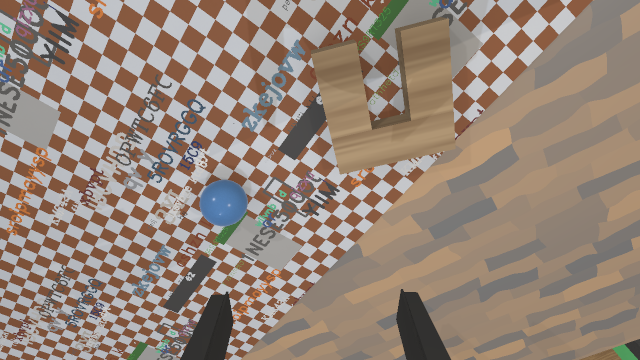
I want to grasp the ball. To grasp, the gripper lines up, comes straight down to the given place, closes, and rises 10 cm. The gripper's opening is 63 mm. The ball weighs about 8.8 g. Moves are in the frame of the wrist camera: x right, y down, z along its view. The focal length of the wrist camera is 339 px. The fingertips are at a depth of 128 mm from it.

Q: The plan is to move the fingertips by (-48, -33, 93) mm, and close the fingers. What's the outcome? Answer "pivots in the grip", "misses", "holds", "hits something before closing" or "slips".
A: holds

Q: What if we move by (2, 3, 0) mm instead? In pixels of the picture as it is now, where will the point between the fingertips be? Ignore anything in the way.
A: (319, 312)

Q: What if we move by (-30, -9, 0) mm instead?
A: (236, 282)

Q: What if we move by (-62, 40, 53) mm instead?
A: (201, 343)
